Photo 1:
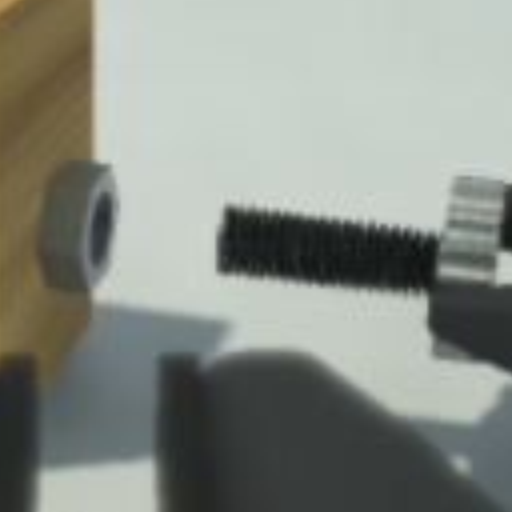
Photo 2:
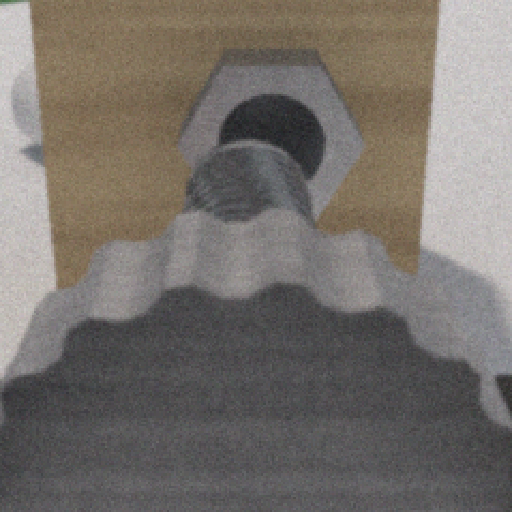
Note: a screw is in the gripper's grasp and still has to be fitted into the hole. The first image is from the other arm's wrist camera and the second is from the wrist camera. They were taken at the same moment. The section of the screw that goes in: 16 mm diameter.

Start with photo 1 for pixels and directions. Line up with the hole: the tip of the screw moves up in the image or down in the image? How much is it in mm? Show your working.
Tip at [223, 238], hole at [101, 229]
Gap along the axis ≈ 28.3 mm
Pushed straight in, it lands at [96, 221]
Its miss has a component of 7.1 px up in the image
Scale that way ≈ 4.57 px/mm
Offset = 7.1 / 4.57 = 1.6 mm
Answer: Down, 1.6 mm
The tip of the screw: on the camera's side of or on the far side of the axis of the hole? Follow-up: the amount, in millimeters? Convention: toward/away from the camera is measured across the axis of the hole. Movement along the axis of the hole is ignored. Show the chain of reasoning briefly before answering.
Photo 1: tip at [223, 238], hole at [101, 229]
Photo 2: tip at [247, 196], hole at [271, 146]
Let g be the gap along the axis, d the offset away from photo 1's camera, and s the offset downward in photo 1
s ≈ -1.6 mm
In photo 1 it looks 26.0 mm out along the axis: 0.96 g + 0.27 d = 26.0
In photo 2 it looks -3.4 mm across the axis (right is positive): 0.87 d - 0.49 s = -3.4
Solving: g = 28.4 mm, d = -4.8 mm
Answer: Camera's side, 4.8 mm
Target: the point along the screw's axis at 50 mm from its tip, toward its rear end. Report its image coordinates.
[456, 268]
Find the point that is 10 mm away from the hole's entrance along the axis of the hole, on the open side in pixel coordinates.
[144, 235]
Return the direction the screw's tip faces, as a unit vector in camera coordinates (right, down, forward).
[-0.95, -0.11, 0.28]
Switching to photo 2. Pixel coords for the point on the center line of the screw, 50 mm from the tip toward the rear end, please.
[247, 452]
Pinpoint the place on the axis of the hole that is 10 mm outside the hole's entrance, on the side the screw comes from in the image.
[272, 169]
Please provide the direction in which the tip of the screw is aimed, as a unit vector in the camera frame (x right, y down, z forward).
[0.00, -0.41, 0.91]
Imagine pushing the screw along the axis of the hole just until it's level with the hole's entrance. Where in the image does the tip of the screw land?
[247, 125]
